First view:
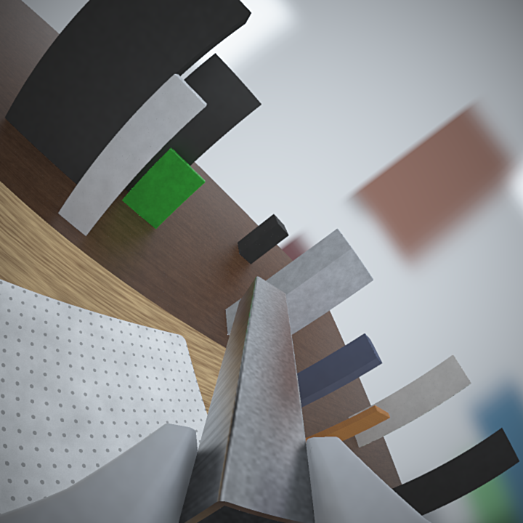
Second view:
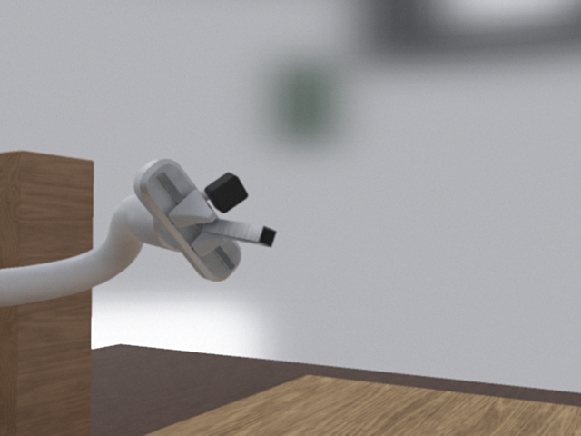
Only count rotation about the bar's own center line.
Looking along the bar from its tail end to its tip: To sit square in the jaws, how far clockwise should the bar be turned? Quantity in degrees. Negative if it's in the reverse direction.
-29

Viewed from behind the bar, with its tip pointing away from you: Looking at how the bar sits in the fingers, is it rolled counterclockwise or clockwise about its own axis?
Clockwise
